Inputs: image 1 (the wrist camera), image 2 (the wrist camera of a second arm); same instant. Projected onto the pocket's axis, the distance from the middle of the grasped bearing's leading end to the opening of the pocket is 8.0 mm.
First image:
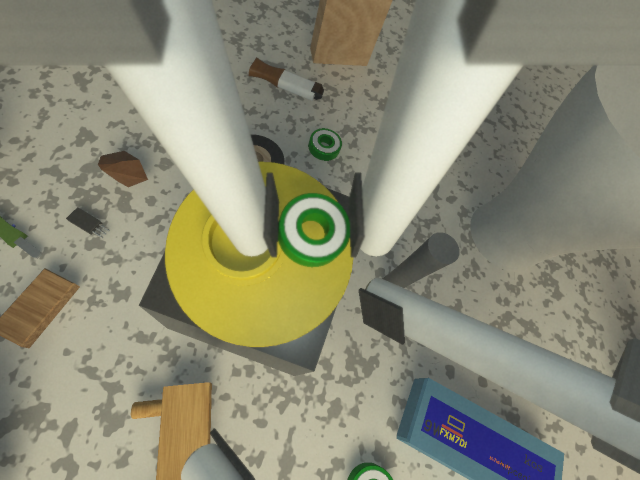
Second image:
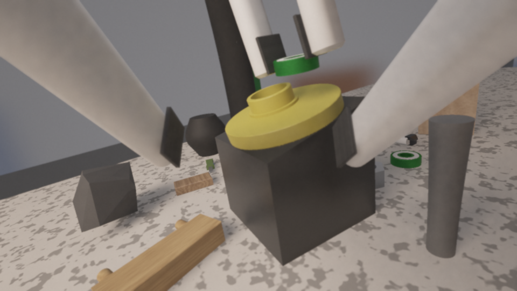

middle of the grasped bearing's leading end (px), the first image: (311, 233)
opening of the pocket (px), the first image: (242, 237)
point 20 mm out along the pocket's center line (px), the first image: (236, 225)
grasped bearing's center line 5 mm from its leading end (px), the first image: (314, 228)
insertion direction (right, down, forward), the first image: [-0.11, 0.21, 0.97]
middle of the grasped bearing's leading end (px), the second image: (297, 71)
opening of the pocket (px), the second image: (268, 91)
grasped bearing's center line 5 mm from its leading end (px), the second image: (295, 61)
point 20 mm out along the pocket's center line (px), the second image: (256, 59)
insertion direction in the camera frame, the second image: [0.35, 0.85, 0.39]
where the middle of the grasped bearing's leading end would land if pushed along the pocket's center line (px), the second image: (301, 85)
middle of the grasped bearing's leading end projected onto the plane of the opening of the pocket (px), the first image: (309, 237)
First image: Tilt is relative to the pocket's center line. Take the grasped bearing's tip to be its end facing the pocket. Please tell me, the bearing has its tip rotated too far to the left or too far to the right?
Too far to the left.
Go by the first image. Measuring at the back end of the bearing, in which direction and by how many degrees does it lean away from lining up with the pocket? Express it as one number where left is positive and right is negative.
-4.9°
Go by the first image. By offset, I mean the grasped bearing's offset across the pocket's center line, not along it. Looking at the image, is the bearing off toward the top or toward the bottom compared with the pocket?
It's off toward the top of the image.
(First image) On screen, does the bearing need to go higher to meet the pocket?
No
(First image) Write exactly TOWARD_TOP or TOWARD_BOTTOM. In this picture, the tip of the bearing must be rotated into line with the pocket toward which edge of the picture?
TOWARD_TOP
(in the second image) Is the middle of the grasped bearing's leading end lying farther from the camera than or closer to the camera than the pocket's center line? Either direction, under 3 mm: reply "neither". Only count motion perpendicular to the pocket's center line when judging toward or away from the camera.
closer
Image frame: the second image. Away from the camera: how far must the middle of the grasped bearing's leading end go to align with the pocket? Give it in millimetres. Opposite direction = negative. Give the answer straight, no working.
14.0
